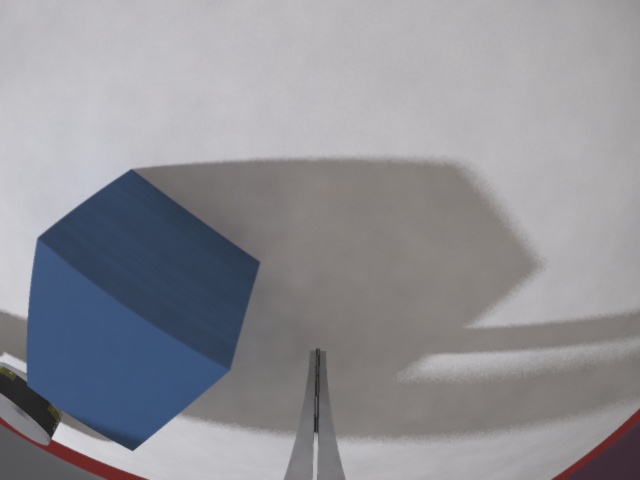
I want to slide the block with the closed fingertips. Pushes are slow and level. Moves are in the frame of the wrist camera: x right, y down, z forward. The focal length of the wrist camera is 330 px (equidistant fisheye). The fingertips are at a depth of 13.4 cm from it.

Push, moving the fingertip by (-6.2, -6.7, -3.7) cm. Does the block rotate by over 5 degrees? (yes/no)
yes

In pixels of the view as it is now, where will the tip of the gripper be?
(130, 191)

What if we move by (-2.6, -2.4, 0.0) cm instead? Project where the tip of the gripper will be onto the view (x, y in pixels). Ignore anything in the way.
(255, 304)
